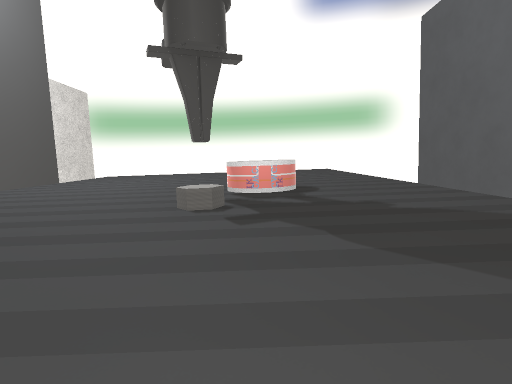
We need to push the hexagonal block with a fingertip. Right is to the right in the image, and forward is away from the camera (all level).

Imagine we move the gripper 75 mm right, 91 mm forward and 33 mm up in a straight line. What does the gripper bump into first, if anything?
Nothing
